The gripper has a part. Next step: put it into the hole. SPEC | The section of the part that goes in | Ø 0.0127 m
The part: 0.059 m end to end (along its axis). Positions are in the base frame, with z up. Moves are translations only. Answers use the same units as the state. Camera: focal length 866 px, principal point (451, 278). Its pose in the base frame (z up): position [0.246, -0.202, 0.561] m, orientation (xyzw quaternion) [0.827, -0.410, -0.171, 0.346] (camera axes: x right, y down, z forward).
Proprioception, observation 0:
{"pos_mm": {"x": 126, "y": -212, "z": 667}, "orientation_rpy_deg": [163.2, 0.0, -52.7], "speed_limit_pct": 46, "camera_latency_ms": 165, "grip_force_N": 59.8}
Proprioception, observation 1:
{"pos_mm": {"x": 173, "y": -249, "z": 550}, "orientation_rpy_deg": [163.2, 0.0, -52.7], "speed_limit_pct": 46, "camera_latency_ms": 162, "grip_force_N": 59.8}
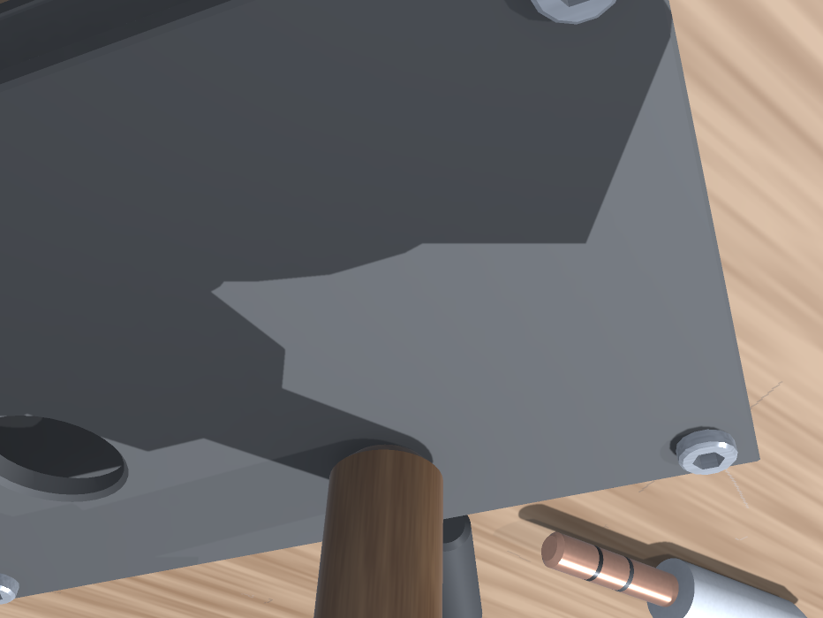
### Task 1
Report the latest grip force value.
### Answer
59.8 N

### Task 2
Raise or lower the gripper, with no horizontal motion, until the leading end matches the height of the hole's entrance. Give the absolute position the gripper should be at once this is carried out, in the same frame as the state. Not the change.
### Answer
{"x": 173, "y": -249, "z": 550}
